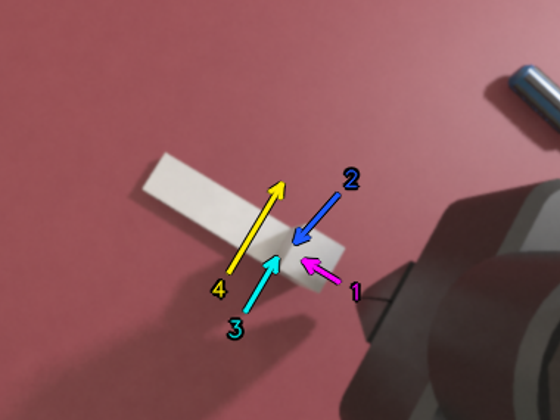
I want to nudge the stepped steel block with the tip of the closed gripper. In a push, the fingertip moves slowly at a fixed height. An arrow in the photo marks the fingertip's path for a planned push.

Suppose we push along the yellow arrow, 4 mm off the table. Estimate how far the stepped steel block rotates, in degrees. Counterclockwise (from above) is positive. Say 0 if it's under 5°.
-52
